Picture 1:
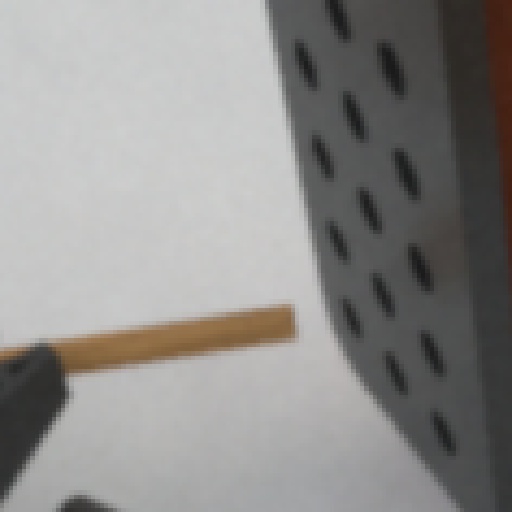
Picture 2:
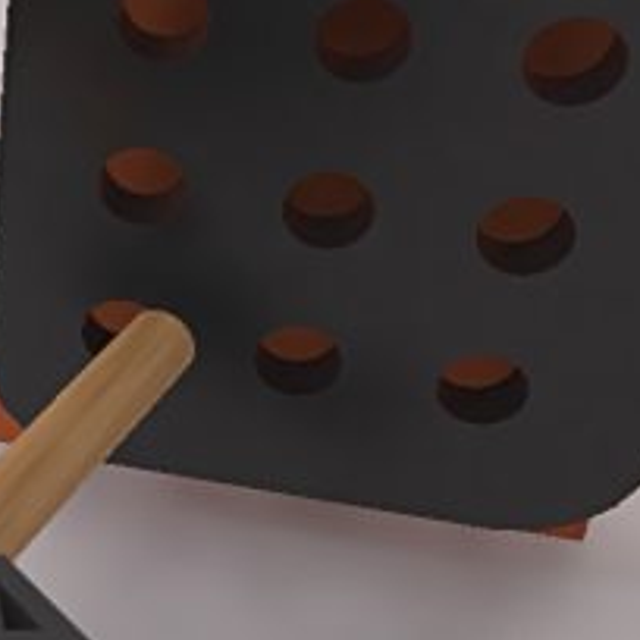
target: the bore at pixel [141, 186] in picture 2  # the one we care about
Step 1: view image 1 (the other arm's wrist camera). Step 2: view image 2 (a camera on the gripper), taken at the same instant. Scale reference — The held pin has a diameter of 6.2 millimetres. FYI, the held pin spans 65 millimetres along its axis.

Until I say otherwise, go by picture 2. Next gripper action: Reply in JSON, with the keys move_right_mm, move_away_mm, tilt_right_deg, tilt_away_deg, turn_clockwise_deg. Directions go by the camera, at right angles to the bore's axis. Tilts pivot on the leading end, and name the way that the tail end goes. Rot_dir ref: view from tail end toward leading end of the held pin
{"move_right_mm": -3.8, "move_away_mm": -9.2, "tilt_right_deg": 22, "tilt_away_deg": -2, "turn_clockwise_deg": 0}
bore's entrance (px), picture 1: (338, 241)
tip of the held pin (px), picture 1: (294, 321)
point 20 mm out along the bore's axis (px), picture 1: (225, 285)
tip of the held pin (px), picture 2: (161, 341)
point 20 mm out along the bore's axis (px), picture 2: (121, 299)
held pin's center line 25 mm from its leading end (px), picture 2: (20, 493)
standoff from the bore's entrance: 11.3 mm
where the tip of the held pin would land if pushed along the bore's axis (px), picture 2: (170, 276)
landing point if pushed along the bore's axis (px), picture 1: (355, 296)
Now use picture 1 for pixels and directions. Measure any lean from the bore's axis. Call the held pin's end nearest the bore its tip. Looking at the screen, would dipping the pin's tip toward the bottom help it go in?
No
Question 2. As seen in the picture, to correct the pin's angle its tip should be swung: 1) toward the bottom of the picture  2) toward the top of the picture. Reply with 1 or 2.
2
